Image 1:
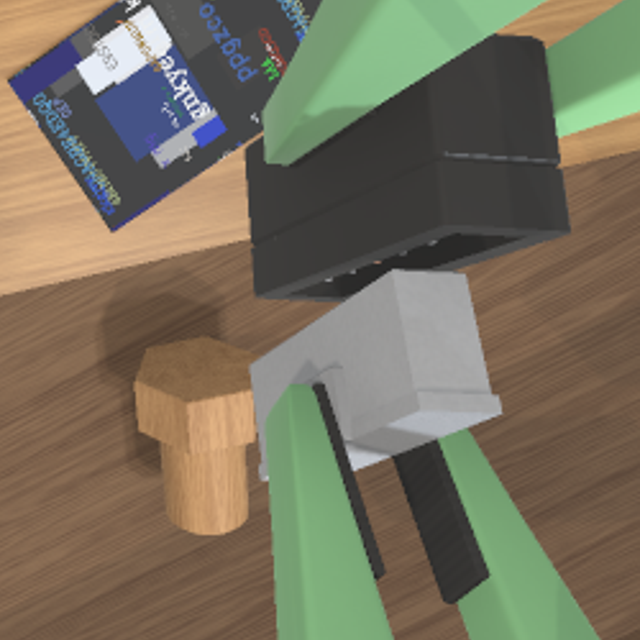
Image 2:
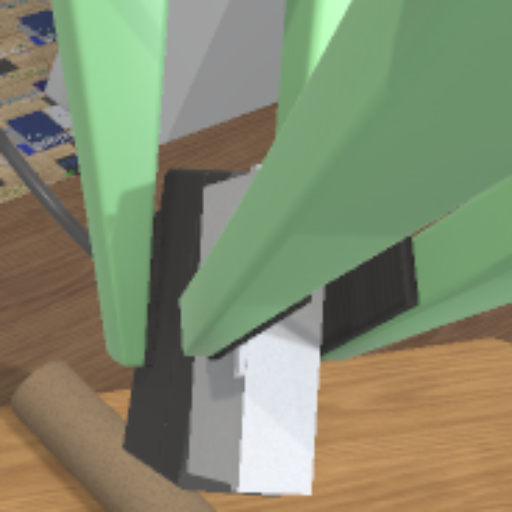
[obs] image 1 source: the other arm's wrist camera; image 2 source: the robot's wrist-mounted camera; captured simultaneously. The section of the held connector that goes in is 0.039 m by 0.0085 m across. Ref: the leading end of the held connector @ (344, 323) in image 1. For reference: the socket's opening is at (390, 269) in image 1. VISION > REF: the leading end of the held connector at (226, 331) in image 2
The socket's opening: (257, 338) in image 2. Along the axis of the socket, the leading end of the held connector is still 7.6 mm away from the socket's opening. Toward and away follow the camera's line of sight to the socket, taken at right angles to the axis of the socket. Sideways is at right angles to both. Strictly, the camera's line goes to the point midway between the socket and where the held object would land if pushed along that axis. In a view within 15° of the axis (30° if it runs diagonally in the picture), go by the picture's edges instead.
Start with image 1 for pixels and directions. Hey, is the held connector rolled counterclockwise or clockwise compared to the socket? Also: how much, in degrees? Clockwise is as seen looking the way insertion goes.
2 deg counterclockwise

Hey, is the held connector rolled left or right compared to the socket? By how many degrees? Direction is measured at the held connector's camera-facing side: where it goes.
2 deg left

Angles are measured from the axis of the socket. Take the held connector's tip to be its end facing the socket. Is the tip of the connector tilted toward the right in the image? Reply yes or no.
no

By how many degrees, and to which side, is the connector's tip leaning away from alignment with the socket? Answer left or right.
4 degrees, left

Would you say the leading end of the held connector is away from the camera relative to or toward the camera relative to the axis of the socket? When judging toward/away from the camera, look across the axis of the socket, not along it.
Toward

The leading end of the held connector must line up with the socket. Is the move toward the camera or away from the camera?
Away

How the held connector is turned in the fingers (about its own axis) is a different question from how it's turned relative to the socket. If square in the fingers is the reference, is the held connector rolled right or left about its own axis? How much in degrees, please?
0 deg

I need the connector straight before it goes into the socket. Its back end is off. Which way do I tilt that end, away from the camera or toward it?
Away from the camera.
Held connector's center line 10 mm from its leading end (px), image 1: (356, 400)
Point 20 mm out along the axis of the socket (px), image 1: (406, 424)
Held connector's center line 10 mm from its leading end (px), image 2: (260, 331)
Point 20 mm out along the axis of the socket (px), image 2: (329, 361)
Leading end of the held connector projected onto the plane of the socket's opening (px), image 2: (203, 324)
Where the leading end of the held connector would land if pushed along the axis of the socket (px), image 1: (338, 264)
